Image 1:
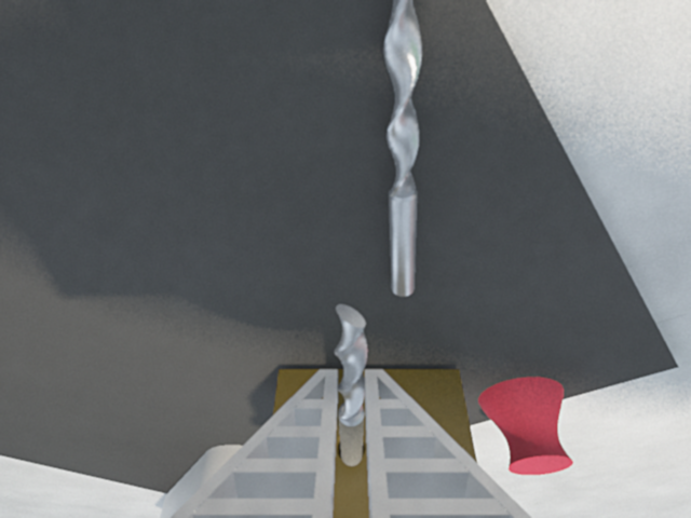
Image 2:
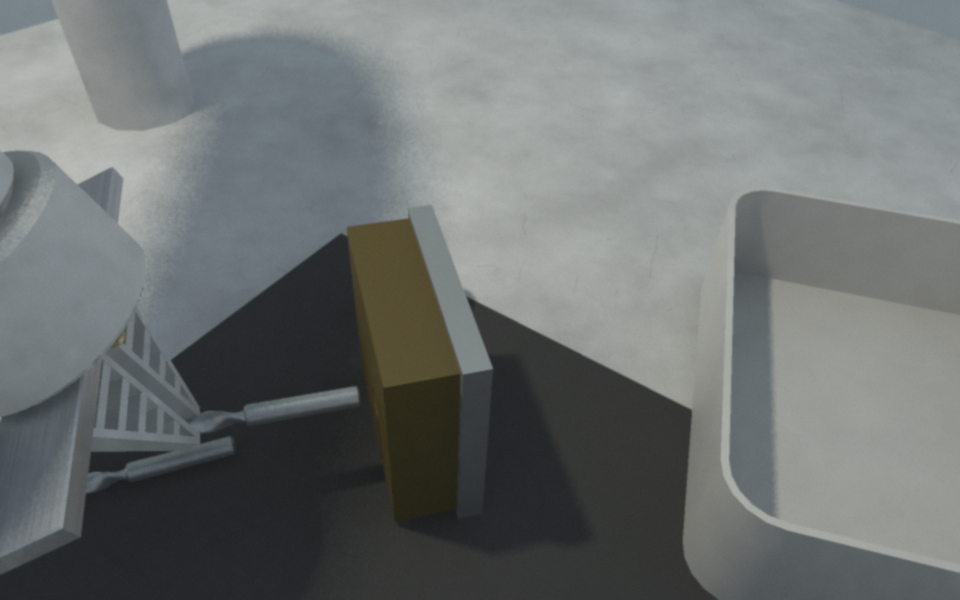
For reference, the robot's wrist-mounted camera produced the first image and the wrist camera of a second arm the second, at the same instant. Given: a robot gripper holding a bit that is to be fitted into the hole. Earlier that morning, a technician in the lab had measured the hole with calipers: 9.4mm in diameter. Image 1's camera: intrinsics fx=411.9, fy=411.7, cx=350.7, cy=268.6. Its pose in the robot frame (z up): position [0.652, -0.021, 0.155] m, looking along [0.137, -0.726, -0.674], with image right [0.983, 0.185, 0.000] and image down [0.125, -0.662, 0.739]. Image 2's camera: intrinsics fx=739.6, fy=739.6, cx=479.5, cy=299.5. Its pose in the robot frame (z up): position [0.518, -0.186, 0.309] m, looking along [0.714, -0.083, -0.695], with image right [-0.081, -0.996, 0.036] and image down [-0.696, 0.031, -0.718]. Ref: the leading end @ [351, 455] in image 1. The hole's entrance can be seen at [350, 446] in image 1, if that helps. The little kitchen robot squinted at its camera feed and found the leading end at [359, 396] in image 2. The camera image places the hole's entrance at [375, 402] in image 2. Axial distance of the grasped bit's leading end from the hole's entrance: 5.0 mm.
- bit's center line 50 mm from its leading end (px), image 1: [351, 393]
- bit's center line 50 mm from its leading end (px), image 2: [206, 422]
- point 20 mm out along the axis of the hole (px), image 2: [317, 413]
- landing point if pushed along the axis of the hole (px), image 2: [374, 393]
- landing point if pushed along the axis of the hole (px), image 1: [351, 460]
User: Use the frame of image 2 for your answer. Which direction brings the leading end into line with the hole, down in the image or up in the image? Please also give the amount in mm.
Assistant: down, 3.3 mm
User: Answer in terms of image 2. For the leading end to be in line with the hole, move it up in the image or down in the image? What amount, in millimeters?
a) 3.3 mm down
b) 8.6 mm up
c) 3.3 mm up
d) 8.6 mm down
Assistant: a
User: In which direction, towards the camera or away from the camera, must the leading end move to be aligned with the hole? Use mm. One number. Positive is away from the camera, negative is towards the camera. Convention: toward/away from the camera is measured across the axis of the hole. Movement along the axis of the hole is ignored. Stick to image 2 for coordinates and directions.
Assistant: 3.6
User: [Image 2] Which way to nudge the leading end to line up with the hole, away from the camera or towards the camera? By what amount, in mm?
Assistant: away, 3.6 mm
